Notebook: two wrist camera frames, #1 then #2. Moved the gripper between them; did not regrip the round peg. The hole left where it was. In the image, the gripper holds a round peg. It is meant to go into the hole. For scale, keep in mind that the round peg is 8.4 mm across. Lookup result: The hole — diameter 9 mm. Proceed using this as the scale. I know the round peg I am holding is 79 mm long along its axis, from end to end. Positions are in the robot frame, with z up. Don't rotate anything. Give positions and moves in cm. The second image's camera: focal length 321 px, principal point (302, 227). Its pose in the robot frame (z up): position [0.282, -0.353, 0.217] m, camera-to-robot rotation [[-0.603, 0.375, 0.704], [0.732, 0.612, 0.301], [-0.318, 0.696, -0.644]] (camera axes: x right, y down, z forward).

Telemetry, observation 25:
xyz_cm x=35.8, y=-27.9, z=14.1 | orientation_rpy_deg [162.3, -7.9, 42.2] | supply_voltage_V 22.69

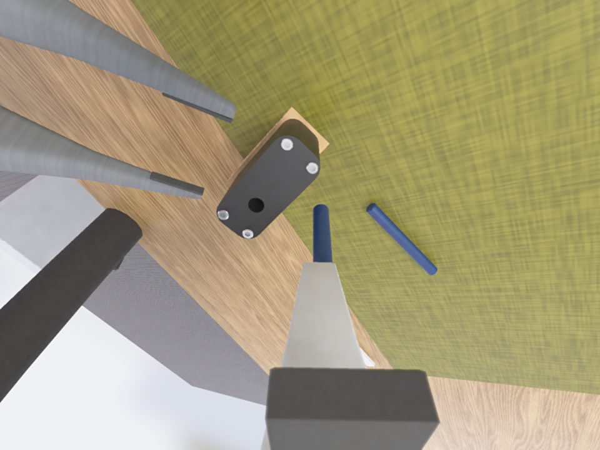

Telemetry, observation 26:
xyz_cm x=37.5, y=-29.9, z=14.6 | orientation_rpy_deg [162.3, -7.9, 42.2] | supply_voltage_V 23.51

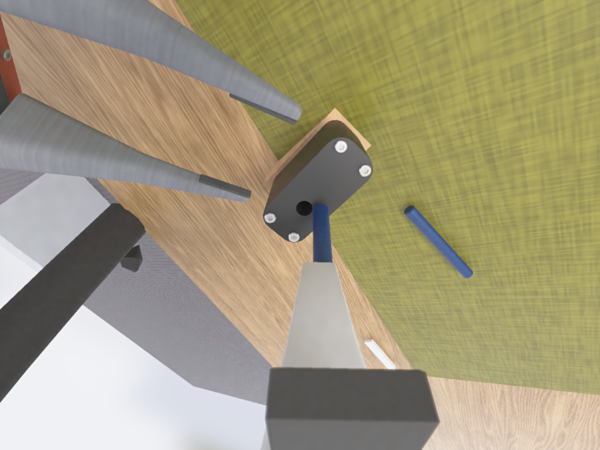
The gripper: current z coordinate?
14.6
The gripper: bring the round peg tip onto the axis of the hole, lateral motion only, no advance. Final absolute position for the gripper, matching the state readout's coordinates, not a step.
x=38.1, y=-30.5, z=14.9
